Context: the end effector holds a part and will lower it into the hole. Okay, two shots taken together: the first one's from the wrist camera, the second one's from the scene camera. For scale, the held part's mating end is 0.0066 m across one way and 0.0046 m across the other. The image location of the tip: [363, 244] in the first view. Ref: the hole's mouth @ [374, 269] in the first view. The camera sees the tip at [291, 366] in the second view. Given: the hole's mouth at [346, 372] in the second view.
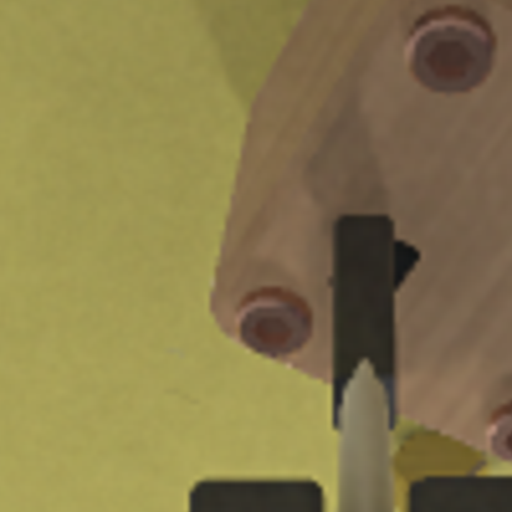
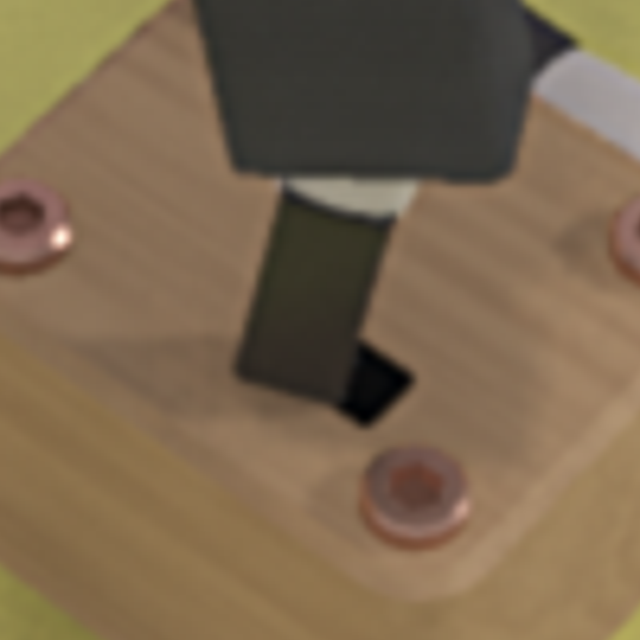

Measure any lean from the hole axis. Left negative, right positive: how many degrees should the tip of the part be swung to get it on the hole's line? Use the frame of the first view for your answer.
6°

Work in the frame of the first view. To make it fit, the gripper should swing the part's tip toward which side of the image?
Right

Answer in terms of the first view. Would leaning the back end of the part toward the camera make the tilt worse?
No

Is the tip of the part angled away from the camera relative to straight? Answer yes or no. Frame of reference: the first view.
no

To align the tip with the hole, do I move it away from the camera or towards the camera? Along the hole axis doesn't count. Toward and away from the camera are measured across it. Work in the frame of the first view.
Away

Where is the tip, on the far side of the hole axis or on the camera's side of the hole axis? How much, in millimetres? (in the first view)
Camera's side, 3 mm

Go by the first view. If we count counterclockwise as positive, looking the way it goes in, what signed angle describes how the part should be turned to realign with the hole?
-27°

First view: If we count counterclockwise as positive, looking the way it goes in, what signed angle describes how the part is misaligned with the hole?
27°
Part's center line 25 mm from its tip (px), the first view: [365, 505]
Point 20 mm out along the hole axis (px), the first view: [350, 447]
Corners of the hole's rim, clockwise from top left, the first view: [366, 224], [424, 251], [382, 311], [325, 285]
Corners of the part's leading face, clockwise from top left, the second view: [244, 321], [354, 352], [339, 411], [228, 380]
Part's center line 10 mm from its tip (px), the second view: [323, 254]
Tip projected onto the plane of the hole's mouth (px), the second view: [291, 373]
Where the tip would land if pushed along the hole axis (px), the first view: [364, 237]

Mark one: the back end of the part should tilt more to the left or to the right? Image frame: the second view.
left

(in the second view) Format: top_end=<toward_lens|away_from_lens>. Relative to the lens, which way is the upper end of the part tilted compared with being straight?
top_end=away_from_lens

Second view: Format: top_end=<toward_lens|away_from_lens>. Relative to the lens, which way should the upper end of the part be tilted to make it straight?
top_end=toward_lens
